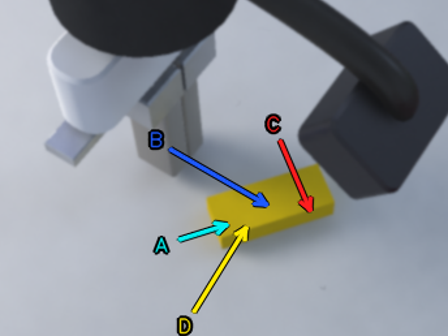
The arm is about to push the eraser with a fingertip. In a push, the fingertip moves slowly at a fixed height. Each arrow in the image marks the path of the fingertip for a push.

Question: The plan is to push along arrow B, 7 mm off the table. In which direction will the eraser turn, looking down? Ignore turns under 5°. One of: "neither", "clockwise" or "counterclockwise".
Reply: counterclockwise
